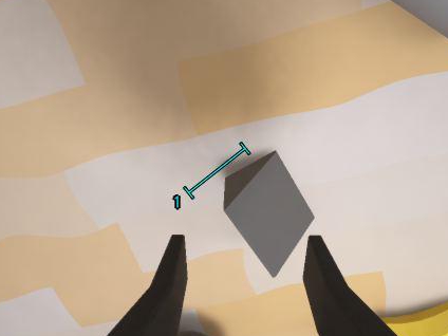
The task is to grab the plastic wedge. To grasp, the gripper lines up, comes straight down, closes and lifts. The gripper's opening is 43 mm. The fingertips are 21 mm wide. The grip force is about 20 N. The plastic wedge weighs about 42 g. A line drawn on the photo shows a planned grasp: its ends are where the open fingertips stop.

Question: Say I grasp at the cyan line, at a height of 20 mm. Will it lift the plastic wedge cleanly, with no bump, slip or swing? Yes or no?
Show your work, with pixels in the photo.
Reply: Open fingertips: (188, 192) and (245, 148)
Way in: clear.
Between the pads: nothing. They close 3 mm to the side of it.
Answer: No
